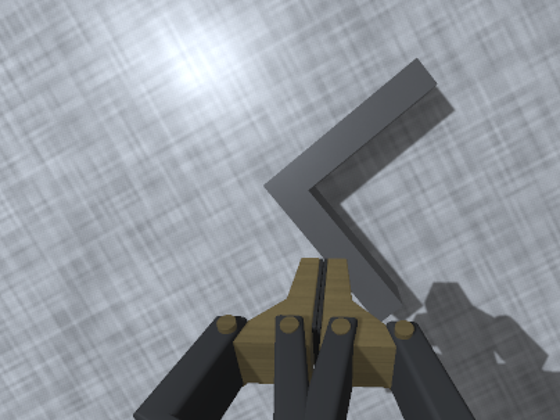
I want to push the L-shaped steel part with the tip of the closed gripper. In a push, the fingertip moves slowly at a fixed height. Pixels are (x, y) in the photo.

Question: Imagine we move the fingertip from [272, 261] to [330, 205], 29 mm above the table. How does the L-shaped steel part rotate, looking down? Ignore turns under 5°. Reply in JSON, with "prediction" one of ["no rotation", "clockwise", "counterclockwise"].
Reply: {"prediction": "no rotation"}
